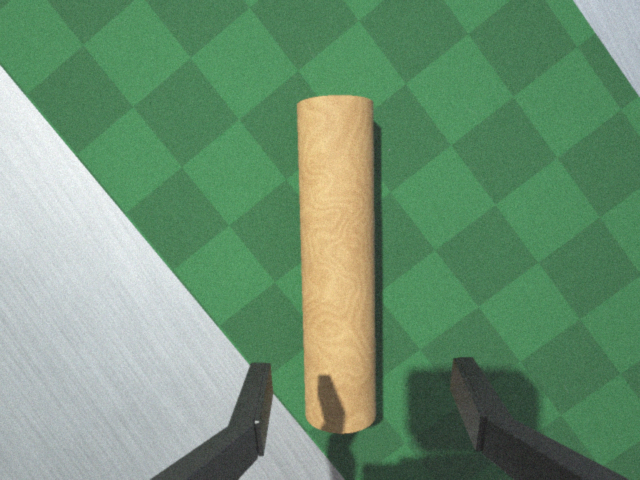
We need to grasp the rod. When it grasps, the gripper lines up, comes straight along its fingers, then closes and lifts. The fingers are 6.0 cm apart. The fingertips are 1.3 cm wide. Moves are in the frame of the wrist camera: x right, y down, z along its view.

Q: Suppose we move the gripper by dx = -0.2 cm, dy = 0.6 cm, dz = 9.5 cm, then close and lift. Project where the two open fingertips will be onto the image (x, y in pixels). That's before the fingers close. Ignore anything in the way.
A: (288, 332) and (394, 329)

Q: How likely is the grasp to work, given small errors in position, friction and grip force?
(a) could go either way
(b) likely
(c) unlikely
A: b

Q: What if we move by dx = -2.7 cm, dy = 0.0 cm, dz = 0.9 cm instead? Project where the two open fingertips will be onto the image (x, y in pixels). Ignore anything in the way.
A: (200, 369) and (367, 365)

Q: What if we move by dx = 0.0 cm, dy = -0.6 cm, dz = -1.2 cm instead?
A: (267, 370) and (463, 365)

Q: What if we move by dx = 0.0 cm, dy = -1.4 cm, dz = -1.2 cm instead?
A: (267, 344) and (463, 338)

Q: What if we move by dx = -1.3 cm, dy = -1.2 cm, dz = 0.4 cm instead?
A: (236, 339) and (410, 334)

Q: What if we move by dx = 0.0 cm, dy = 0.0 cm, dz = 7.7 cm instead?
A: (289, 328) and (404, 325)

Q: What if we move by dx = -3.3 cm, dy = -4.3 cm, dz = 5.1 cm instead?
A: (213, 248) and (343, 244)

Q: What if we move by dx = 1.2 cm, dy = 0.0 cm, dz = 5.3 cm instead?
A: (312, 339) and (441, 336)
